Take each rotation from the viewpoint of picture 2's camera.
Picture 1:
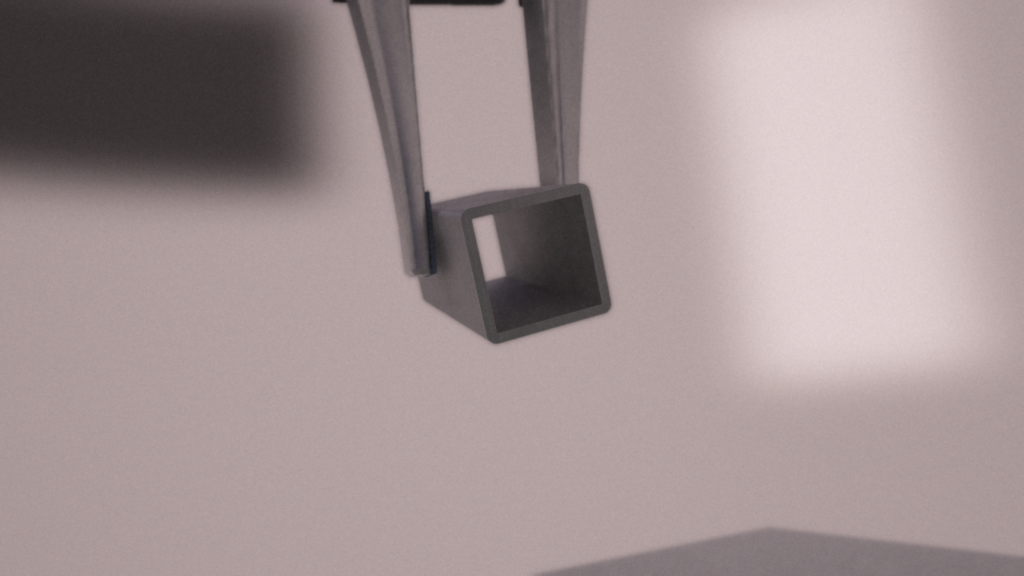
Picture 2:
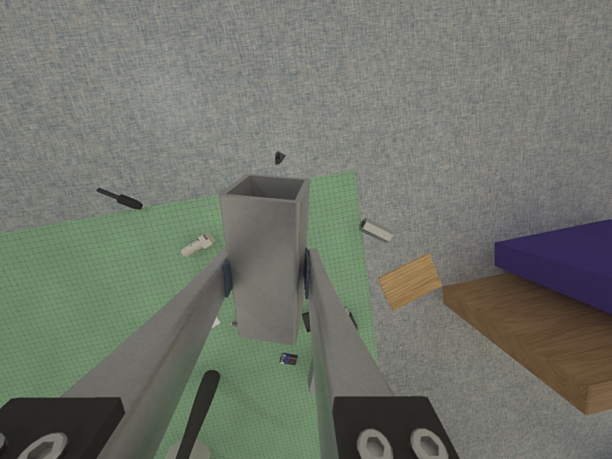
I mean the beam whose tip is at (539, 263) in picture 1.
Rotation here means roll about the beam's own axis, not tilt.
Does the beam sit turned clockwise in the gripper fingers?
Yes

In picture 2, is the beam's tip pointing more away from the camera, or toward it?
Away

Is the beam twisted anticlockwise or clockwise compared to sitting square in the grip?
Clockwise
